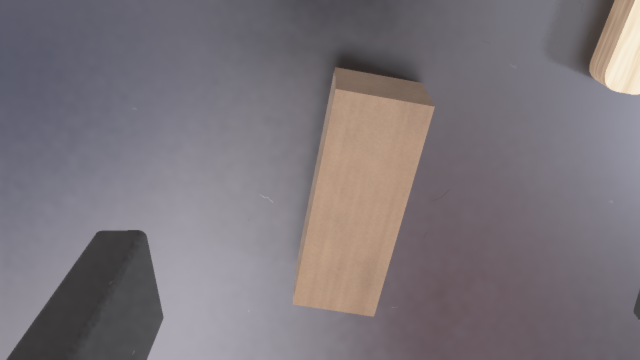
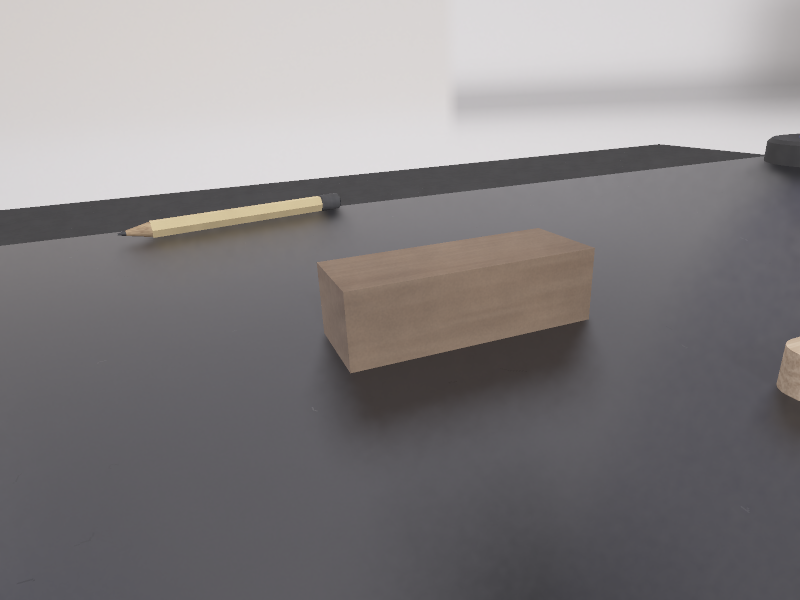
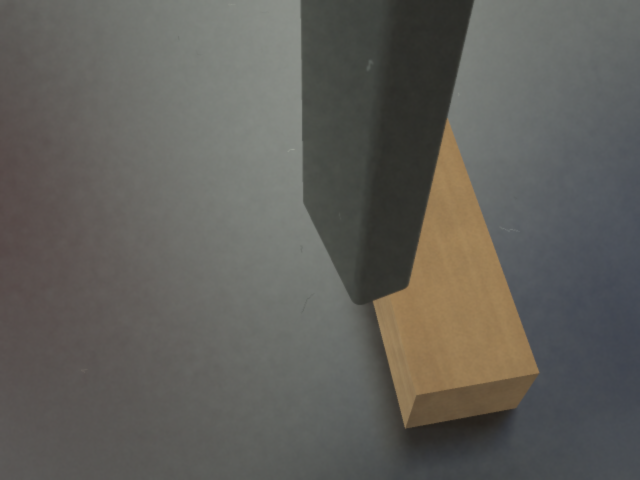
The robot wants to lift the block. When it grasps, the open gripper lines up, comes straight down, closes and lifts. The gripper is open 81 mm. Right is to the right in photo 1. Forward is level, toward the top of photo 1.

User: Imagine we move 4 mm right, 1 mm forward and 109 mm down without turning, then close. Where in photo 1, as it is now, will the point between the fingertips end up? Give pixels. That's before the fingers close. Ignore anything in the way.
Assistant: [372, 80]

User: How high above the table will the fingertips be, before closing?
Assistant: 6 mm

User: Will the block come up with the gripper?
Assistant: Yes.

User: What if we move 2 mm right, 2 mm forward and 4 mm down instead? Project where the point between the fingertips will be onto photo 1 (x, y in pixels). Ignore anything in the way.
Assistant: [403, 245]
